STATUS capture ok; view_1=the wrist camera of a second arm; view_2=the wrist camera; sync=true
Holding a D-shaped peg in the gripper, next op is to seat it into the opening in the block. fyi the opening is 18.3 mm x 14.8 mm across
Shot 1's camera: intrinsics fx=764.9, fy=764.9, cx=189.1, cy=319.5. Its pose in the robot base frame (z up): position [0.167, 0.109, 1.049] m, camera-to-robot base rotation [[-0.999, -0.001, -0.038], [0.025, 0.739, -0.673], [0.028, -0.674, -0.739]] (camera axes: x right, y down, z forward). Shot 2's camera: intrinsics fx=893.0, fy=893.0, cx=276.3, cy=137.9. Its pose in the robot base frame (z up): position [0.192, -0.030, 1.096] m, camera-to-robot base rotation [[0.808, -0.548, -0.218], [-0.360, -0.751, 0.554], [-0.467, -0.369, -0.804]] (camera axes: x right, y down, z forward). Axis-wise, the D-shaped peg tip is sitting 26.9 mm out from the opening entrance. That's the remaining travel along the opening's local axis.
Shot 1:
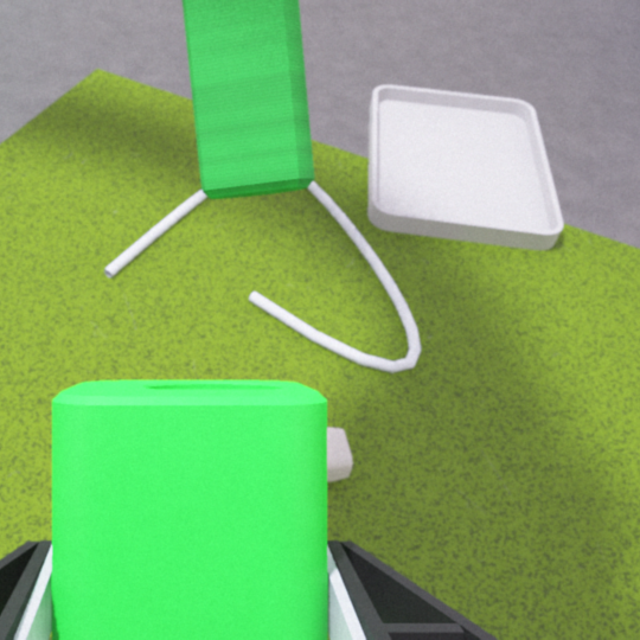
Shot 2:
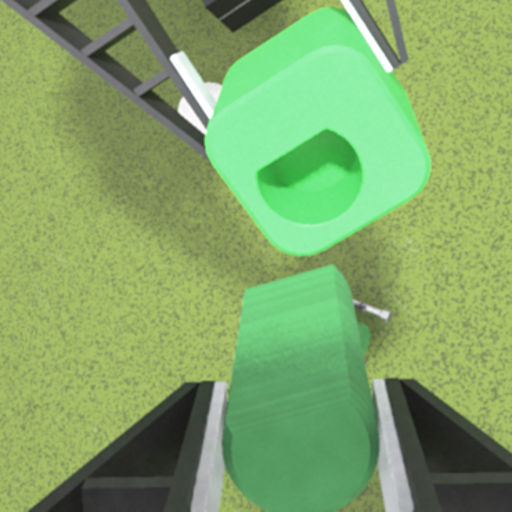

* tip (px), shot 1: [258, 193]
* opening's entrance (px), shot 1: [213, 386]
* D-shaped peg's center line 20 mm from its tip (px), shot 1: [244, 48]
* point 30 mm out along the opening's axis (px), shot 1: [213, 160]
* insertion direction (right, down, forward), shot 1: [0.00, 1.00, -0.02]
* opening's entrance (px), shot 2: [309, 176]
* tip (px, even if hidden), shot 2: [297, 303]
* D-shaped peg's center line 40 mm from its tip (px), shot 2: [300, 438]
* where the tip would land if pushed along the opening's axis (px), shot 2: [299, 226]
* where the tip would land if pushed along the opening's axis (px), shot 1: [258, 382]

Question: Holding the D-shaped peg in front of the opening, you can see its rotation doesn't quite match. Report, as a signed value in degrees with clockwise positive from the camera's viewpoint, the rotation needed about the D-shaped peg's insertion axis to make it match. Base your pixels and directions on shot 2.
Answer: -17 degrees

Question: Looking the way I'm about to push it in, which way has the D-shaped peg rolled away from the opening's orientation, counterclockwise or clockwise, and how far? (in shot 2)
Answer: Clockwise, 17°.

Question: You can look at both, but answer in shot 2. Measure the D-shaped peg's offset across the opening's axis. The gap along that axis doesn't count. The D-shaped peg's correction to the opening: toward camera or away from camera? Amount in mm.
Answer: Toward camera, 9 mm.

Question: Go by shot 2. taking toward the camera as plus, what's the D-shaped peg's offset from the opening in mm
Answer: -9 mm

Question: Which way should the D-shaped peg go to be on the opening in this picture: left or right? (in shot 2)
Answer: right

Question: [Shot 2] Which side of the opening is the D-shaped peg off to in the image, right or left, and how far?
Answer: Left, 2 mm

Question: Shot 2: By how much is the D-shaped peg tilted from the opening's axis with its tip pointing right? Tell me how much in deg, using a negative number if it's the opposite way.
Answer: -1

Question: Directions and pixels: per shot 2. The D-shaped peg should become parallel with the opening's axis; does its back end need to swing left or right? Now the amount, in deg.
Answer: left, 1°

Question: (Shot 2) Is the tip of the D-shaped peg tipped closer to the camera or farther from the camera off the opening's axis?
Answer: farther

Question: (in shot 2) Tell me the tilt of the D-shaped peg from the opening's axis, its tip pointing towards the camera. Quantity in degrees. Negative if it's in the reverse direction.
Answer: -9

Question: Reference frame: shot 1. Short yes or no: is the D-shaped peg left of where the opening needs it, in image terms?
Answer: No

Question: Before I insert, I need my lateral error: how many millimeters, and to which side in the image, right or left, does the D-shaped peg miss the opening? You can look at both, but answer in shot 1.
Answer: 6 mm, right
